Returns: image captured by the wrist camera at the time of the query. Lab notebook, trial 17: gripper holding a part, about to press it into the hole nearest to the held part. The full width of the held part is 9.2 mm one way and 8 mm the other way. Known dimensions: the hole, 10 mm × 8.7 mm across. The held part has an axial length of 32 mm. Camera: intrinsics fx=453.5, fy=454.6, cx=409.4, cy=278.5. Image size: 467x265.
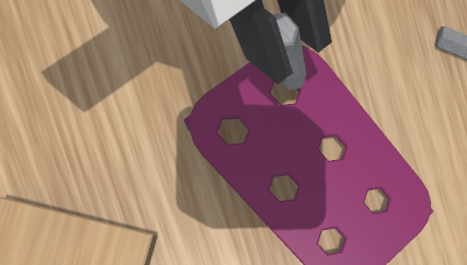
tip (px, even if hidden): (292, 76)
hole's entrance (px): (285, 91)
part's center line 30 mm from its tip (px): (281, 32)
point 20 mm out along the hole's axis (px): (290, 64)
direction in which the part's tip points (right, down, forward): [-0.16, -0.06, 0.98]
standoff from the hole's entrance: 15 mm
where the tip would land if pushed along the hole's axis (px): (288, 95)

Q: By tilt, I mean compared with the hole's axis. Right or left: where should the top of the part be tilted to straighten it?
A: right

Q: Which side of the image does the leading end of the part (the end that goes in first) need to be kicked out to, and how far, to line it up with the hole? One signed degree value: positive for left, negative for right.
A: 9°

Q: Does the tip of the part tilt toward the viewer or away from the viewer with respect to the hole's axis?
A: away

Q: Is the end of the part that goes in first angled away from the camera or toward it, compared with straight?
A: away
